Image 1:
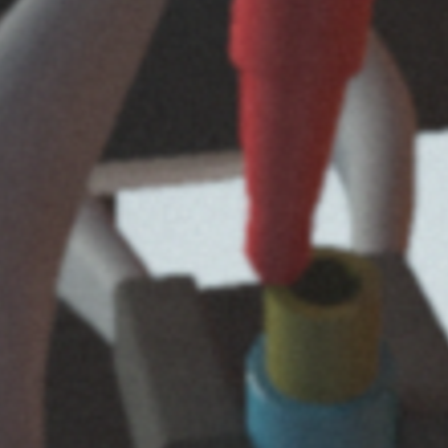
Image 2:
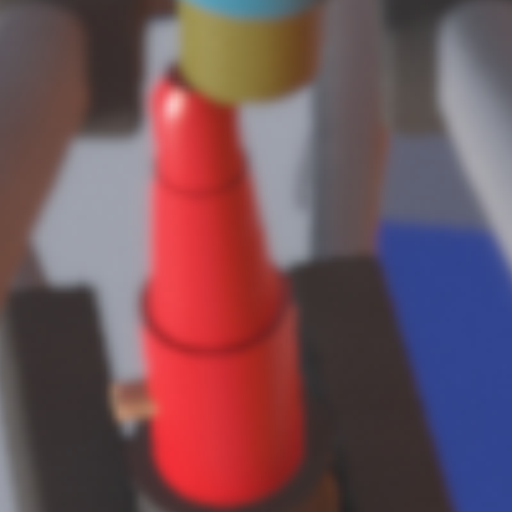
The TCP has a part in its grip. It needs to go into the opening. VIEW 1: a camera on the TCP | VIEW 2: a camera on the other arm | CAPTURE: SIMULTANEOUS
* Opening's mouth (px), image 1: (324, 281)
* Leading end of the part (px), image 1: (275, 271)
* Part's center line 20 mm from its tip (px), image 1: (298, 50)
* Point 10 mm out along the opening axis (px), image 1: (326, 177)
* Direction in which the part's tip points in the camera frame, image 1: [-0.10, 0.92, 0.39]
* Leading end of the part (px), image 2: (192, 73)
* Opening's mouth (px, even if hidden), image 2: (251, 53)
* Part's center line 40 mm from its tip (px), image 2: (235, 500)
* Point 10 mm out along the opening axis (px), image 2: (246, 167)
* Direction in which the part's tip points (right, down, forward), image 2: [-0.05, -0.80, -0.60]
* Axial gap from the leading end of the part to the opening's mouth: 0.3 mm
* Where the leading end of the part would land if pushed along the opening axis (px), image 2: (192, 70)
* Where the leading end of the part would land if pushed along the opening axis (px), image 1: (275, 275)
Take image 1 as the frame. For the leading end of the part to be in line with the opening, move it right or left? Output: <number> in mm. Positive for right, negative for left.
3.8
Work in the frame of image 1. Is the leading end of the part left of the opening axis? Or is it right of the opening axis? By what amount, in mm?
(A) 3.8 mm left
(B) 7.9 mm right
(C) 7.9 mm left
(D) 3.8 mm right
A
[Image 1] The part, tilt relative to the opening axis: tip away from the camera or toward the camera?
Toward
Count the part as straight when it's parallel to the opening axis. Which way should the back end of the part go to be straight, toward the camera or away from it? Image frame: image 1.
Toward the camera, by 3.3°.
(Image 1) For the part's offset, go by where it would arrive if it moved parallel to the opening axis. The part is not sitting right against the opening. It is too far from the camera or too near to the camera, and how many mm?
Too far from the camera, by 0.7 mm.
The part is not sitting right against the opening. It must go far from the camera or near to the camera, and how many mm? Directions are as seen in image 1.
Near to the camera, by 0.7 mm.
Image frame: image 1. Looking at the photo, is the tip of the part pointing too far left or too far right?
It's pointing too far left.
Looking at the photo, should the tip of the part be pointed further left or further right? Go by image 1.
It should be pointed further right.
